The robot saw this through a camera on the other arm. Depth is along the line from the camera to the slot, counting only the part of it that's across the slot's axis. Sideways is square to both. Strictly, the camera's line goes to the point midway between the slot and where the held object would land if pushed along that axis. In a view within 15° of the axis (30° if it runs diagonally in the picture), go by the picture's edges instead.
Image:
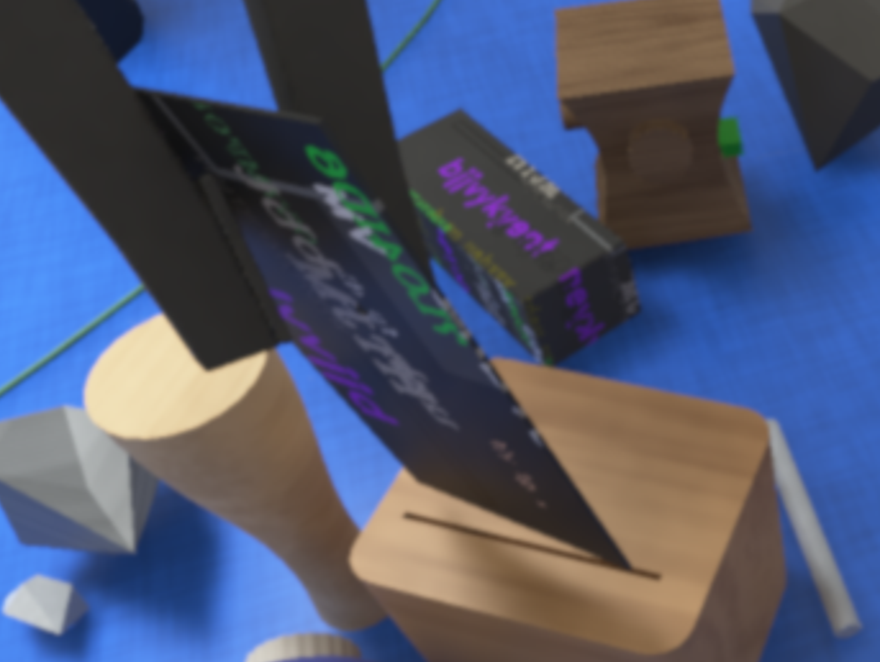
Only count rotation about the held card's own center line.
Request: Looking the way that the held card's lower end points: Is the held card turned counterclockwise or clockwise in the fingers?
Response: Counterclockwise
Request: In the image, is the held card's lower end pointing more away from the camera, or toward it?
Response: Away
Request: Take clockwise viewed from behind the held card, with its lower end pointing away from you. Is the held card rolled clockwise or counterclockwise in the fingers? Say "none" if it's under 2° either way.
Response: Counterclockwise
